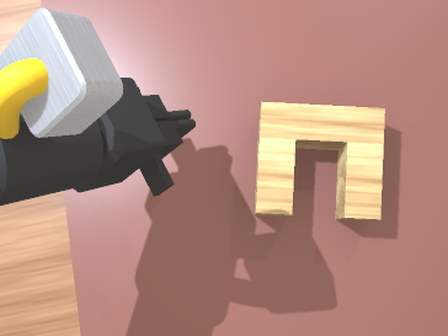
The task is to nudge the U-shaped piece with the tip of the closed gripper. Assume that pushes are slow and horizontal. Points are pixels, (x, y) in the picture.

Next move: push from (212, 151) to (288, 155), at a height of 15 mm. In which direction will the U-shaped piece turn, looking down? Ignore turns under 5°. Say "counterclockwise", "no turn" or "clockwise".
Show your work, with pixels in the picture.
In the picture, it goes mostly right.
The center of mass is at (317, 157).
The push's line passes through the center of mass.
Pushing right, through the center of mass, slides it with almost no turn.
Answer: no turn
